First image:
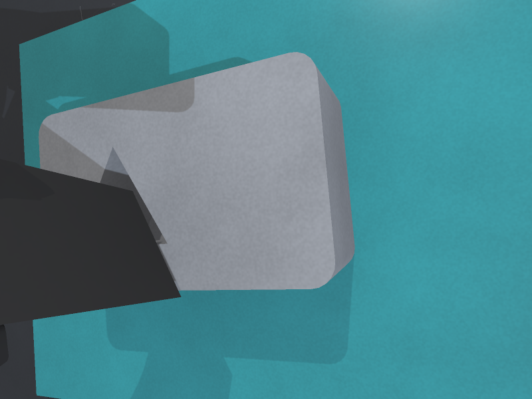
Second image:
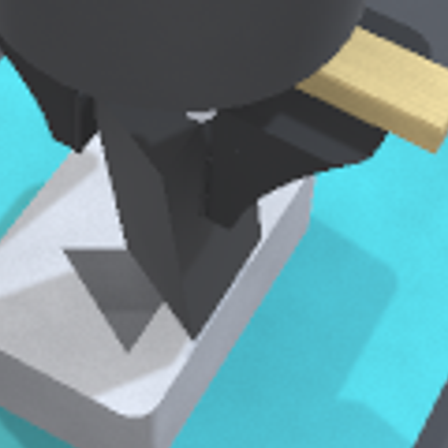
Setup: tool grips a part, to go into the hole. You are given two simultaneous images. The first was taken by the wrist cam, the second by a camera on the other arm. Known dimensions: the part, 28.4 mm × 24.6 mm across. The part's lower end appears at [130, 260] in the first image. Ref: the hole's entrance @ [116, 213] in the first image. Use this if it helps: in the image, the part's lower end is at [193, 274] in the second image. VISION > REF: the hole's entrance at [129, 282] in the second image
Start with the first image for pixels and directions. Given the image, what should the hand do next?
Swing the part's back end 7.8 deg down in the image, pivoting on its tip. Shift the part 11.5 mm up in the image and 6.2 mm farther from the camera. Then slide it straight in.
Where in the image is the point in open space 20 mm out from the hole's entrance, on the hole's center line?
[40, 214]
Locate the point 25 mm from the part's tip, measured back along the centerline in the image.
[22, 260]
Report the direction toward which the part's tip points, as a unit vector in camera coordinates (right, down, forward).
[0.39, 0.15, 0.91]
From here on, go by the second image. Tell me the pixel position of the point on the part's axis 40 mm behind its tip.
[170, 145]
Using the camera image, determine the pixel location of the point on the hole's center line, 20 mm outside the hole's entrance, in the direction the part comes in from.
[127, 227]
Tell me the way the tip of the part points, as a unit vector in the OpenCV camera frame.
[0.09, 0.65, 0.75]
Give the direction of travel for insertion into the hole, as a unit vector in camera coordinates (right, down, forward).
[-0.04, 0.61, 0.79]
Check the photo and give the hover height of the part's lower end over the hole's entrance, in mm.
3.4 mm
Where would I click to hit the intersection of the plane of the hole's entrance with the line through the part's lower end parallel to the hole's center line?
[193, 283]
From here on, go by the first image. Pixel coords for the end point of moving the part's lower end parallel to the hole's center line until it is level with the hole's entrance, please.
[140, 258]
